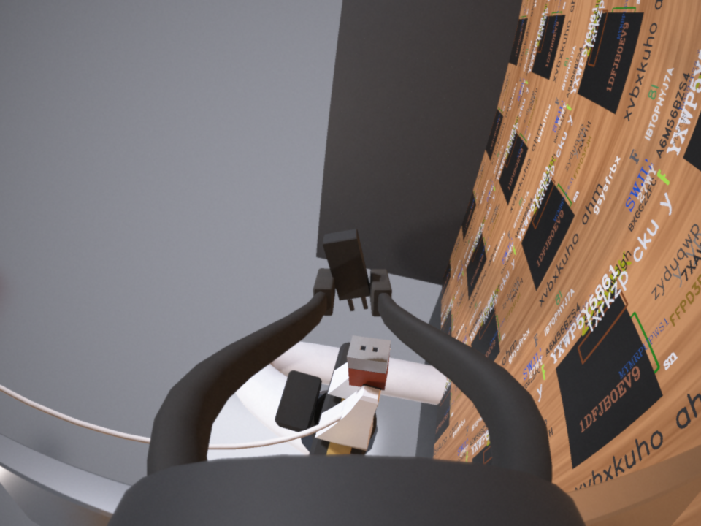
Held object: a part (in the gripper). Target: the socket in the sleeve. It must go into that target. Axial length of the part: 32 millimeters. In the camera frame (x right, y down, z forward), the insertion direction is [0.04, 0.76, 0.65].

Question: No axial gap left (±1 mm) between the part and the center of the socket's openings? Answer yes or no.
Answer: no

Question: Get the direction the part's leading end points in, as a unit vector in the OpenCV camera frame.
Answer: [0.21, 0.81, 0.55]

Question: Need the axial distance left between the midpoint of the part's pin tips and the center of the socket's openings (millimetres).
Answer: 24

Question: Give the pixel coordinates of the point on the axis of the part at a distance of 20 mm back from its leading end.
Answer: (347, 265)

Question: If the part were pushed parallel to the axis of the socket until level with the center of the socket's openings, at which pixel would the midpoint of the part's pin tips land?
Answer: (360, 346)

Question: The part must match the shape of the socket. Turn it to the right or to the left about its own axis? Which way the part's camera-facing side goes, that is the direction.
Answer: left

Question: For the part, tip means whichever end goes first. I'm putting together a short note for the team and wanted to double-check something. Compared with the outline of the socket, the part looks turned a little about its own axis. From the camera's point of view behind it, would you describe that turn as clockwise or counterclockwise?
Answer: Counterclockwise

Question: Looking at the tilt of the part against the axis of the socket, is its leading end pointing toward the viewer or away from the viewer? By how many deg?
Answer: 6° toward

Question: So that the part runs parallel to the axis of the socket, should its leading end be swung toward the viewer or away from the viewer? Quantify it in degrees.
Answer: 6° away

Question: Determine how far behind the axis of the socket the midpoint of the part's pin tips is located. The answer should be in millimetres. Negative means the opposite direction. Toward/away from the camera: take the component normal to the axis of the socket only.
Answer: 1

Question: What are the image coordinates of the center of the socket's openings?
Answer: (369, 348)

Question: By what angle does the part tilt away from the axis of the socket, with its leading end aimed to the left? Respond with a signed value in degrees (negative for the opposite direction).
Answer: -10

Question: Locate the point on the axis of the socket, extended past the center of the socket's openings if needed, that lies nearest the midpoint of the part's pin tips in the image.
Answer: (369, 311)

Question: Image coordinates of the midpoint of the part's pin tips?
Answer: (359, 308)
